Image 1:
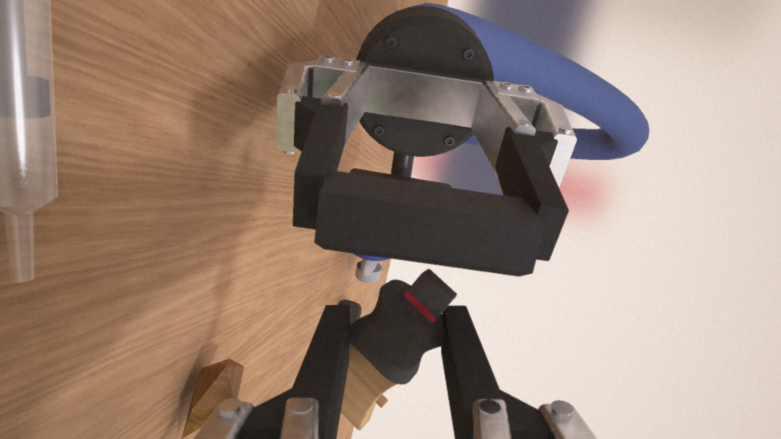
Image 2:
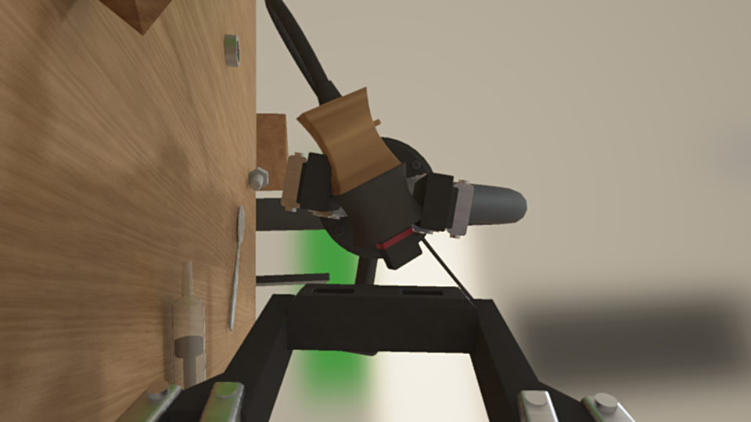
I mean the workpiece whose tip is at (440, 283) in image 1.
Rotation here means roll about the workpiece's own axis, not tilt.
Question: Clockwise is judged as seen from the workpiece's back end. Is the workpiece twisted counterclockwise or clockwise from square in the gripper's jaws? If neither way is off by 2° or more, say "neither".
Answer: counterclockwise
